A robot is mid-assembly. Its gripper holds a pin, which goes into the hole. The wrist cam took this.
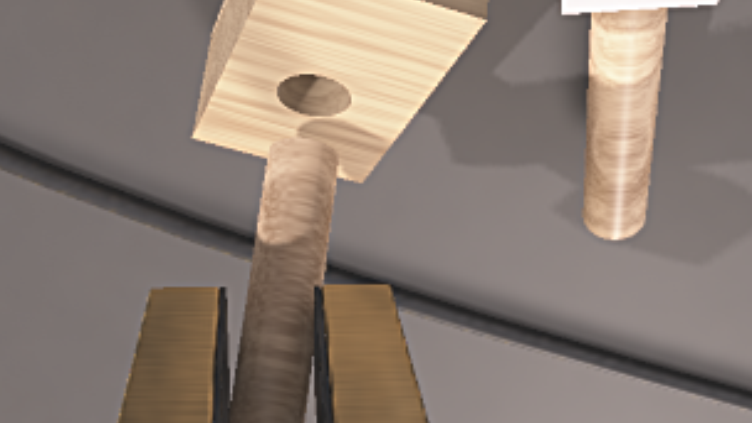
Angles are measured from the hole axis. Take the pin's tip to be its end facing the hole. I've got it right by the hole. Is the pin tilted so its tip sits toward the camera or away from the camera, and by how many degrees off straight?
Tip toward the camera, 4°
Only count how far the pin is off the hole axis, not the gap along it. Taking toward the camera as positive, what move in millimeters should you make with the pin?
7.5 mm
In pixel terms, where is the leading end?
(304, 154)
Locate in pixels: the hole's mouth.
(313, 96)
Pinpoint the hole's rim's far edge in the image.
(311, 116)
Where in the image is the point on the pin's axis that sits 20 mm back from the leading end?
(284, 294)
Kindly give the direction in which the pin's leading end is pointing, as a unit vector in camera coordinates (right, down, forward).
[0.13, -0.93, 0.35]
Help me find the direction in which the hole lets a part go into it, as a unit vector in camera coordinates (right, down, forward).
[0.13, -0.90, 0.41]
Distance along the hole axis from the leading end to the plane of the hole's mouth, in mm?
4.5 mm
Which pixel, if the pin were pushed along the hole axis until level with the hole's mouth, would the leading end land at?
(308, 126)
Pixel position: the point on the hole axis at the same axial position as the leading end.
(309, 125)
